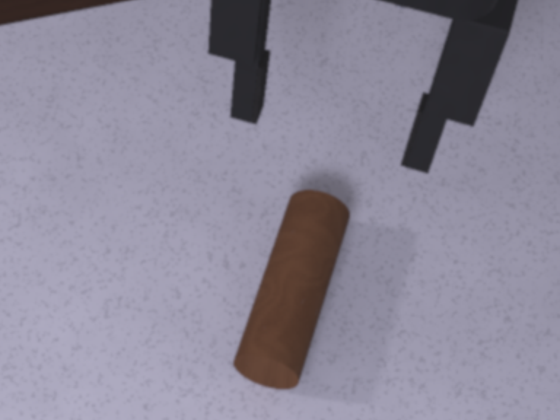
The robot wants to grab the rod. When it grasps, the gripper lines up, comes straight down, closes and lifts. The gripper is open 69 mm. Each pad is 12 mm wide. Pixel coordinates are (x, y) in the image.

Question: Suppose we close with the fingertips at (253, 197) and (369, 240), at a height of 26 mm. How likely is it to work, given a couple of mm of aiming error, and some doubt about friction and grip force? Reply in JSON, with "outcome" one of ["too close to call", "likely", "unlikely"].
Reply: {"outcome": "too close to call"}
